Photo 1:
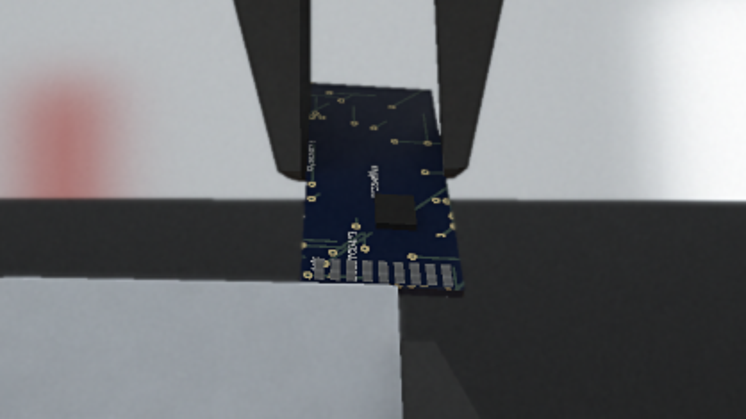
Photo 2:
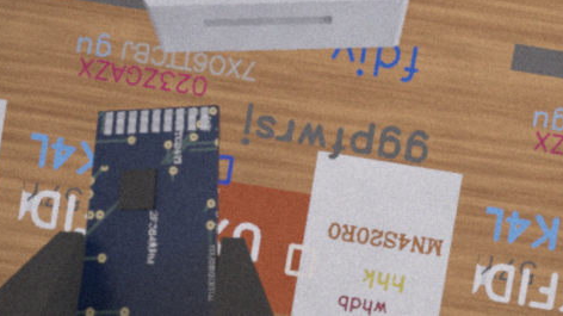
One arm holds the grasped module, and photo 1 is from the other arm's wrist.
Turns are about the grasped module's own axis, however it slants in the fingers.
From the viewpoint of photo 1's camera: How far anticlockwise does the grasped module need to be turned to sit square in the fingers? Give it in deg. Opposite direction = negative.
8
